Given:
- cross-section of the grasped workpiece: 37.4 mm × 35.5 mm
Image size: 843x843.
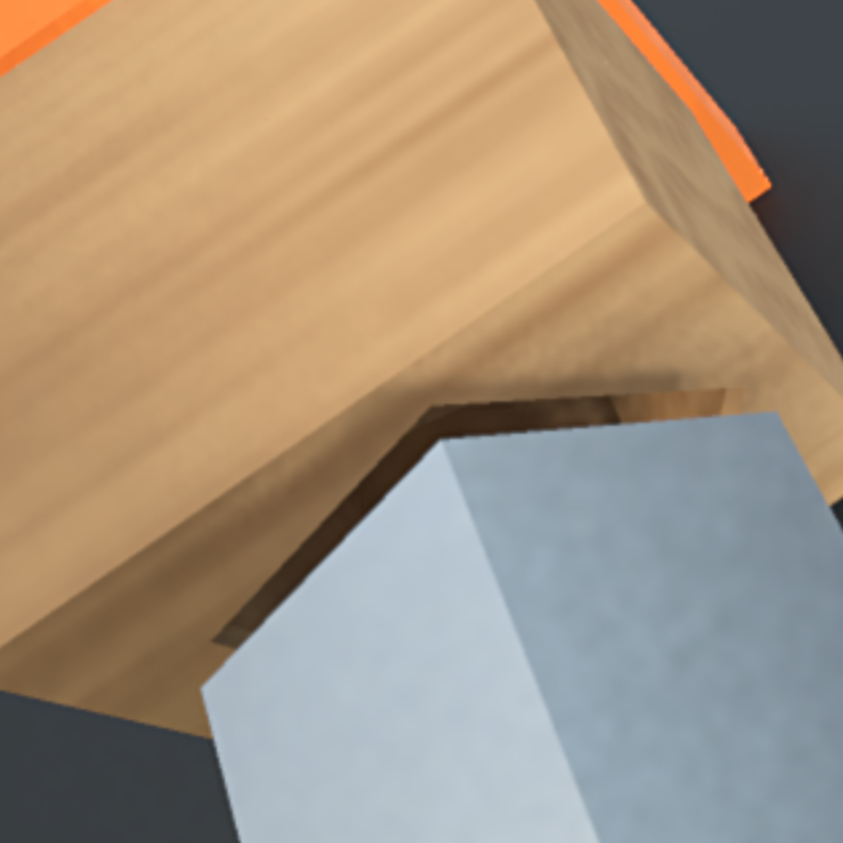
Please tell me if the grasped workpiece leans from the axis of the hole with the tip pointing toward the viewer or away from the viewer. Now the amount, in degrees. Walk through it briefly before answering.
If it were straight, the grasped workpiece would be seen about 62° from end-on
It's seen about 63° from end-on
Its rear end leans 63 - 62 = 1° away from the viewer, so its tip points toward the viewer
=> Toward, 1°

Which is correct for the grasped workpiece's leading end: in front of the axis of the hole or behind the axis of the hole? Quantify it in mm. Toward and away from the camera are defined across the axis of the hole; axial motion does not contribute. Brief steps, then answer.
Tip at (527, 581), hole at (513, 547)
Gap along the axis ≈ 10.7 mm
Pushed straight in, it lands at (475, 453)
Its miss has a component of 101.1 px toward the viewer
Scale that way ≈ 7.16 px/mm
Offset = 101.1 / 7.16 = 14.1 mm
=> In front, 14.1 mm
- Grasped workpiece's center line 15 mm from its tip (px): (611, 790)
